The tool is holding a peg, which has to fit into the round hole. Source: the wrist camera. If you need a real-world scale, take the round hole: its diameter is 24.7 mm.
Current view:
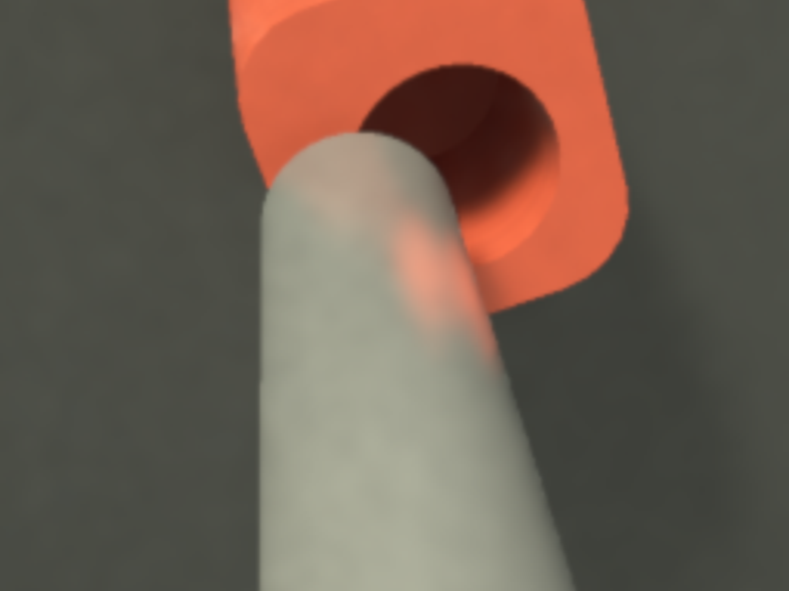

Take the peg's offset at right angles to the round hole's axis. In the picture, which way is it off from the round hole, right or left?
left

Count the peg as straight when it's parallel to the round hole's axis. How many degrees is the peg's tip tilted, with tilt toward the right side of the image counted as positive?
2°

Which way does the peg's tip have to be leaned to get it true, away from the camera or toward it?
Toward
